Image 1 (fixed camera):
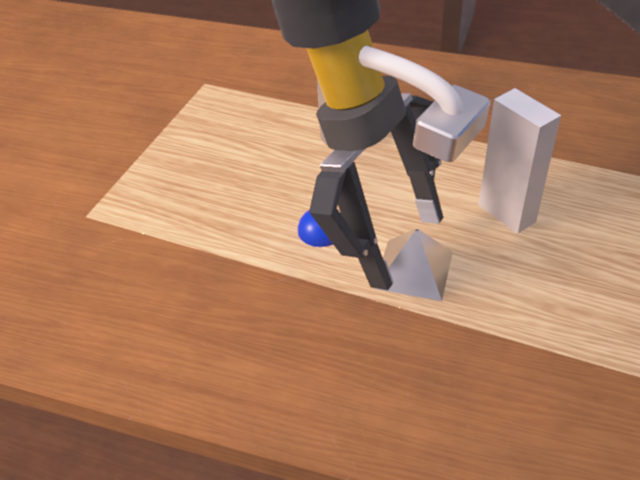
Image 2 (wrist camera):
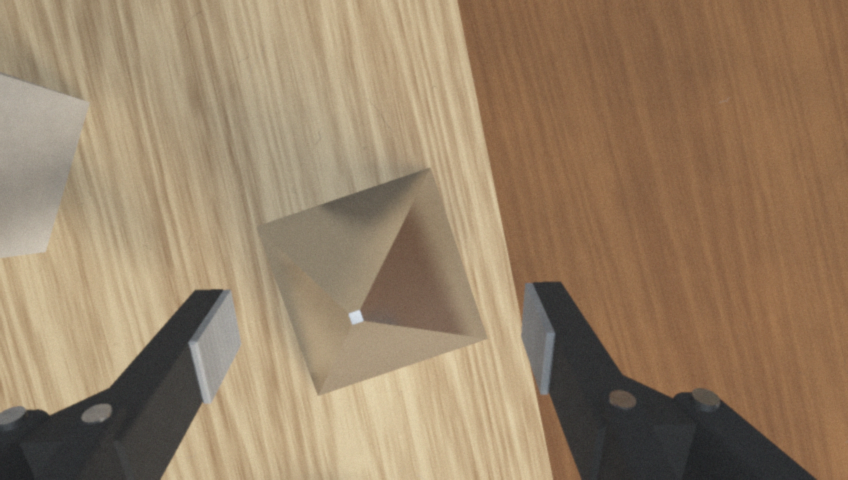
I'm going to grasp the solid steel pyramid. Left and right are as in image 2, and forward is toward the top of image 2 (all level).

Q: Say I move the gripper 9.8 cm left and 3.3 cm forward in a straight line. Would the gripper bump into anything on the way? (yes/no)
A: yes
